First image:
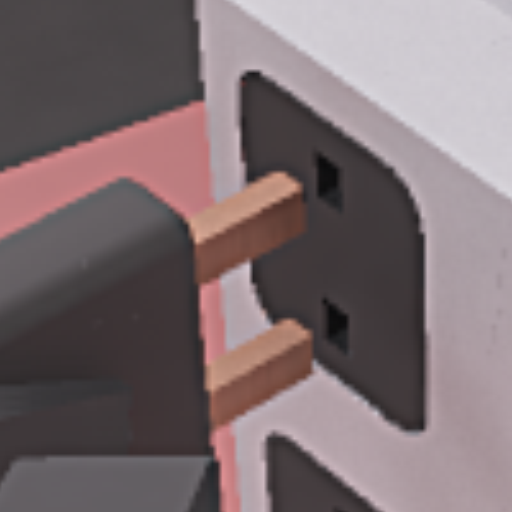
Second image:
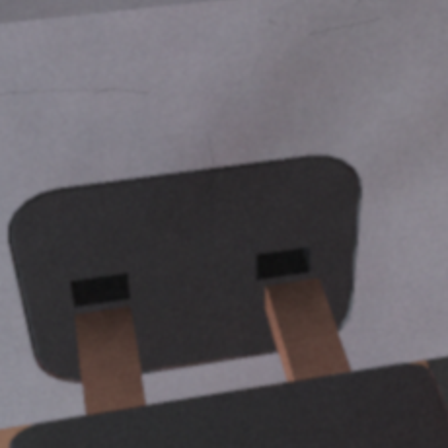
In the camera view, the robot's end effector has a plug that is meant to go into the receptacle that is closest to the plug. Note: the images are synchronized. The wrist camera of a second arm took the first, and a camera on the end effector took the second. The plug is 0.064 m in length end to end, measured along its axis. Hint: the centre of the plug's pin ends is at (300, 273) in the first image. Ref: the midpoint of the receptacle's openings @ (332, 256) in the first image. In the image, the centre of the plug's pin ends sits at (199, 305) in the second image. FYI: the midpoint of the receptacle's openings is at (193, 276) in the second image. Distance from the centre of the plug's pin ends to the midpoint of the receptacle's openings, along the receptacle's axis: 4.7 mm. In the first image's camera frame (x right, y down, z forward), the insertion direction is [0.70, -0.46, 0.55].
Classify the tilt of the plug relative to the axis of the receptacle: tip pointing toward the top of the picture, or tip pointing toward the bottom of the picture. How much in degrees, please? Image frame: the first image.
Up, 0.3°
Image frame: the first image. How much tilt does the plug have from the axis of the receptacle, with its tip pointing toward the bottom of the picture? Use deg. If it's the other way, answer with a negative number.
-0.3
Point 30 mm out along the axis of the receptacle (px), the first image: (117, 373)
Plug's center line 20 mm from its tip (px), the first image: (157, 351)
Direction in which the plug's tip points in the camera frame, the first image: [0.70, -0.46, 0.55]
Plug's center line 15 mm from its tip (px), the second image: (222, 405)
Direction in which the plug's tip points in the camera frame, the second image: [-0.21, -0.66, 0.72]
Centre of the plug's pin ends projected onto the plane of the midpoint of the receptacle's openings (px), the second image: (192, 277)
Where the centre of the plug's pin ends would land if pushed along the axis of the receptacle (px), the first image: (332, 255)
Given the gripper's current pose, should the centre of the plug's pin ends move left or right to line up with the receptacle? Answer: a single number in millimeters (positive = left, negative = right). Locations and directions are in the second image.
0
